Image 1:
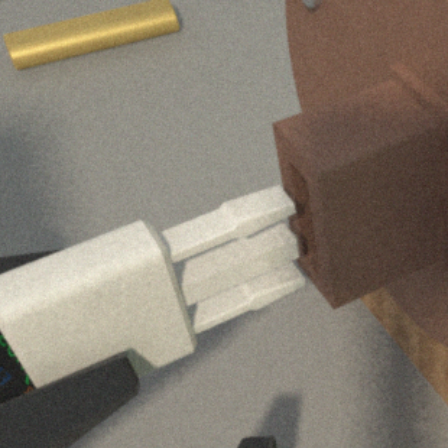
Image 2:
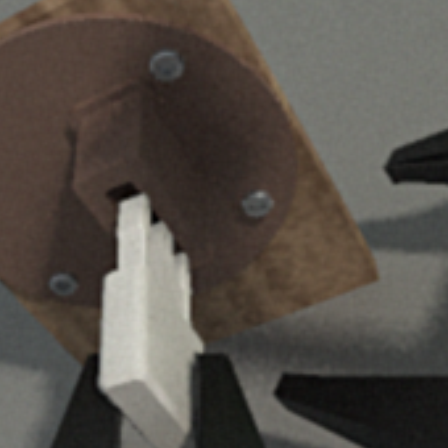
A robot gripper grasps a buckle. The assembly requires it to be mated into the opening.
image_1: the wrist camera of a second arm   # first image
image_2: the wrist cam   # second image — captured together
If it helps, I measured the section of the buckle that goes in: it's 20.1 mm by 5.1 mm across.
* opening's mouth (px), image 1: (305, 221)
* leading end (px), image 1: (292, 237)
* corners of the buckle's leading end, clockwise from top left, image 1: (278, 183), (294, 204), (305, 286), (291, 266)
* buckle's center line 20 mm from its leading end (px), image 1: (173, 288)
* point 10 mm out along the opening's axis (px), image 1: (248, 245)
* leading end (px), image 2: (155, 231)
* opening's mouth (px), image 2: (145, 223)
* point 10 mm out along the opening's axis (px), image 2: (145, 261)
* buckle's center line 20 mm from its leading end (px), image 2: (155, 311)
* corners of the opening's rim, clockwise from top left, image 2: (102, 192), (130, 180), (185, 253), (158, 264)
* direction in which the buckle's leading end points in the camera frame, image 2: [-0.01, -0.72, 0.70]
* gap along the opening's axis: 3.4 mm
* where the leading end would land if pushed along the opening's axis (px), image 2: (154, 219)
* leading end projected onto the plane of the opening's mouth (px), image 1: (311, 229)
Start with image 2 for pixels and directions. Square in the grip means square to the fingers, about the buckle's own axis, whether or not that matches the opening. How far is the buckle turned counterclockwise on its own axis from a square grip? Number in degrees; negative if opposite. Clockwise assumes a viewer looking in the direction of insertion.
26.6
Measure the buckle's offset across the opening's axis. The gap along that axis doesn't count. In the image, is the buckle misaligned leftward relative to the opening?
No
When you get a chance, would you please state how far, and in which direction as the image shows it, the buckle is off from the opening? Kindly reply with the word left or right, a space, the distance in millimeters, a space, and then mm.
right 1.8 mm
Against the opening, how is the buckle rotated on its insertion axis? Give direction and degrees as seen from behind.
Clockwise 2.7°
